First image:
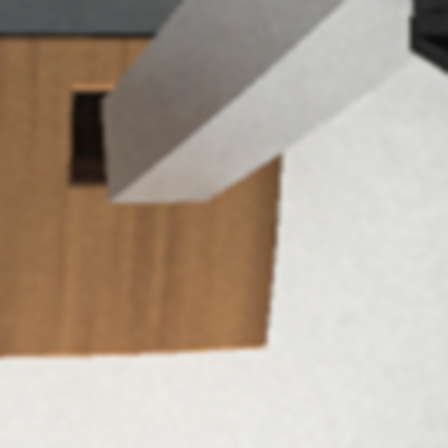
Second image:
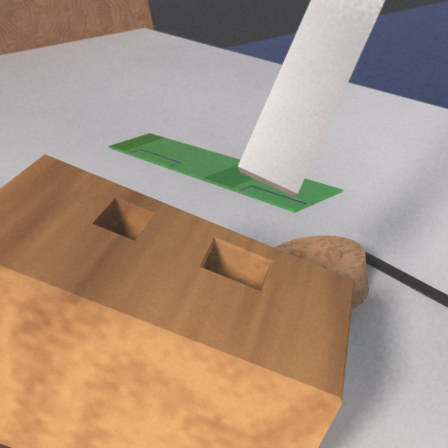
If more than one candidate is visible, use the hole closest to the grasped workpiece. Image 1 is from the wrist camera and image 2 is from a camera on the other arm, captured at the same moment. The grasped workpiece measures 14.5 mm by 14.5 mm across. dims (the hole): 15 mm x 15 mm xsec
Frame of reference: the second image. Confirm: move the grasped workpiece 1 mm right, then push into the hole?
Not yet. Tilt the grasped workpiece's back end 2° left and 21° towards the camera, pivoting on its tip. Then make that move, and push it straight in.
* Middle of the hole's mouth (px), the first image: (116, 136)
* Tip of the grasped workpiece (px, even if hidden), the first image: (152, 152)
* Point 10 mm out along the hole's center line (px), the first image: (133, 142)
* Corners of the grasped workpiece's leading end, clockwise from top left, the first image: (107, 109), (188, 109), (195, 195), (113, 197)
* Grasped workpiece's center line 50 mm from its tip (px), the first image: (310, 8)
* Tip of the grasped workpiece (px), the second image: (266, 183)
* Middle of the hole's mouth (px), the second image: (238, 263)
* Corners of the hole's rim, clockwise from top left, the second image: (216, 239), (271, 261), (261, 290), (202, 266)
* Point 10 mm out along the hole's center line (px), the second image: (252, 230)
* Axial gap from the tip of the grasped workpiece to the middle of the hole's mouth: 23 mm
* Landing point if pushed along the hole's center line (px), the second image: (234, 262)
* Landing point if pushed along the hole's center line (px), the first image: (111, 138)
